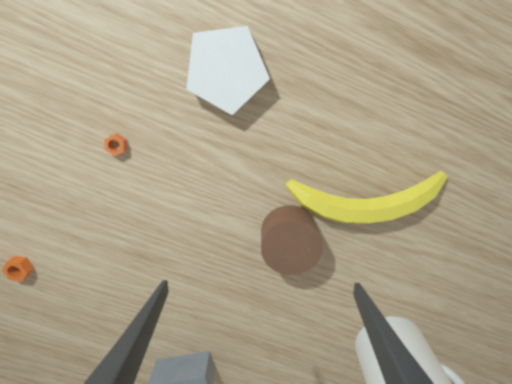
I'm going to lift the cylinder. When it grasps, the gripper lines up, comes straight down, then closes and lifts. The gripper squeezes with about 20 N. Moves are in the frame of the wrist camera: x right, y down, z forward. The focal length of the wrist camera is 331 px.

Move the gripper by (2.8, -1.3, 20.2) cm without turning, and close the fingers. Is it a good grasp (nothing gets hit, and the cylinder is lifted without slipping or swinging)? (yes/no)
yes

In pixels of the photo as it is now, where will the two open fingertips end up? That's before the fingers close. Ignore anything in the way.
(241, 222) and (325, 223)

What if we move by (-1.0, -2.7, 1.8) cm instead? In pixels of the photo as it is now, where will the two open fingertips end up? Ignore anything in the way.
(158, 228) and (325, 230)

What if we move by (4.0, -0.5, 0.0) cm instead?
(248, 274) and (434, 277)

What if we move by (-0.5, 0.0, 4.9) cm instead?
(180, 264) and (323, 266)

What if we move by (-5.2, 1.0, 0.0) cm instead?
(64, 305) and (249, 308)

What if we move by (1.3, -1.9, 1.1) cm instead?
(197, 244) and (371, 246)

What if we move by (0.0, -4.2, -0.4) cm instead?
(166, 203) and (356, 204)

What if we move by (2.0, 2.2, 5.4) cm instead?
(220, 295) and (360, 297)
